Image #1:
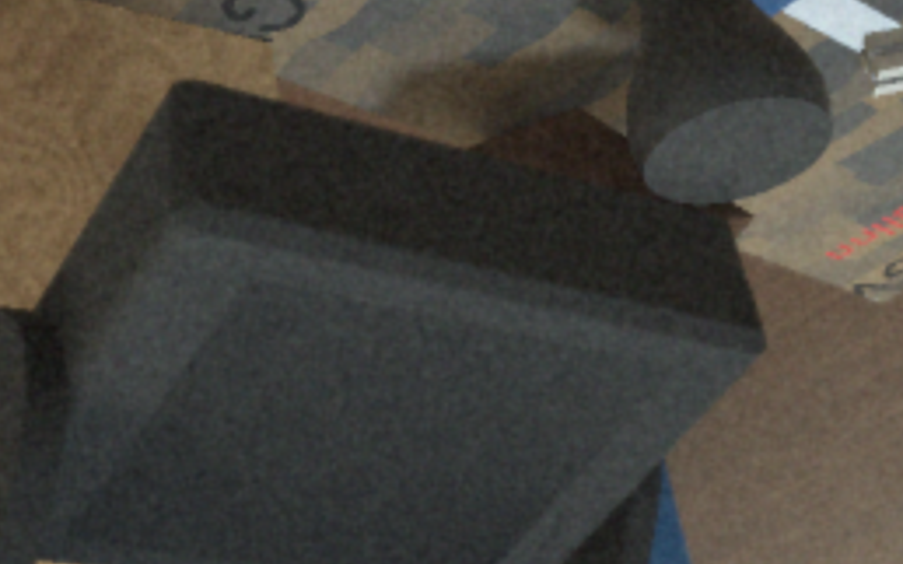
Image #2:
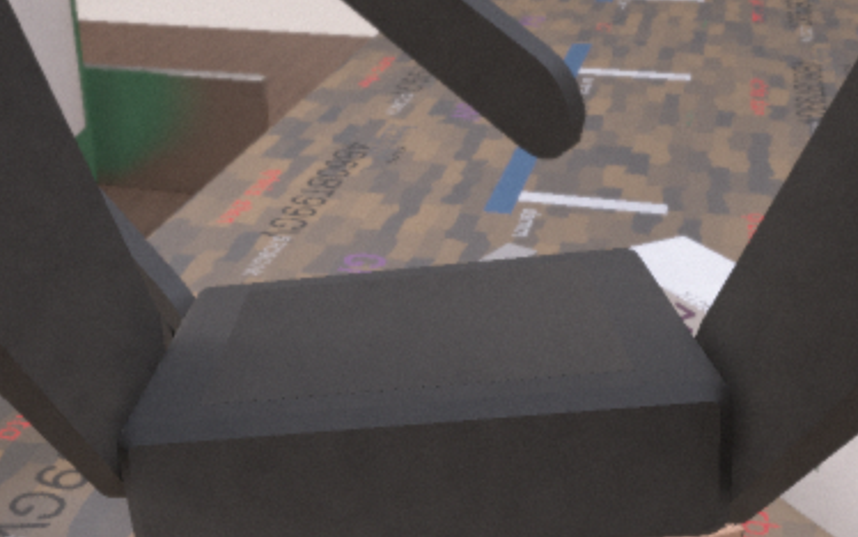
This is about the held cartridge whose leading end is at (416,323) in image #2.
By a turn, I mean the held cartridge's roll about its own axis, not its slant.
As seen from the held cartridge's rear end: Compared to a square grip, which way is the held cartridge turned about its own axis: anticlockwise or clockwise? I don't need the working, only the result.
anticlockwise
